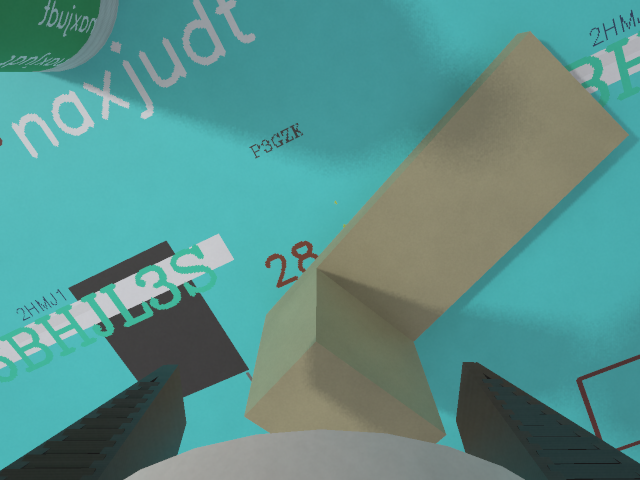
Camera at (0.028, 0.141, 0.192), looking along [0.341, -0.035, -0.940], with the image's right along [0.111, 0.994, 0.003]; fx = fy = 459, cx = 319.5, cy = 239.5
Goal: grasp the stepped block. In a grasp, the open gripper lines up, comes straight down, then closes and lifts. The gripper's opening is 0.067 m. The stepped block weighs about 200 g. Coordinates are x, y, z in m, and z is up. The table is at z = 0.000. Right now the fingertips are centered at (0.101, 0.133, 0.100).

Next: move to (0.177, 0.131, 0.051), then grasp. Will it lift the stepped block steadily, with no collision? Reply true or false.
false
